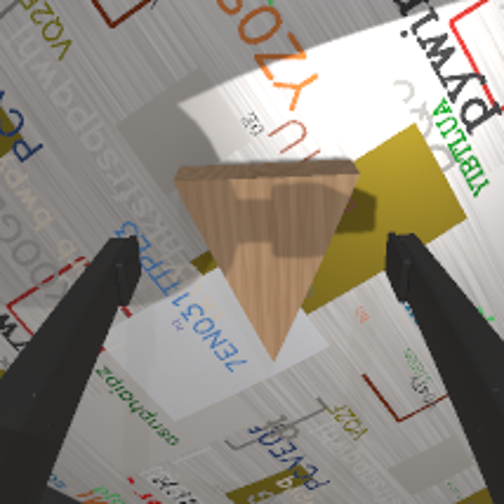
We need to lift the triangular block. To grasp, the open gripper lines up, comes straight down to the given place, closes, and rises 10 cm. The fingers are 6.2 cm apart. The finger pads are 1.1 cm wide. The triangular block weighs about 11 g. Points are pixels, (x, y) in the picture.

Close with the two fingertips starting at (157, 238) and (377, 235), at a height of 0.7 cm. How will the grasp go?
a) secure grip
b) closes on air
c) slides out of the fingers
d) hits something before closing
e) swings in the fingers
a
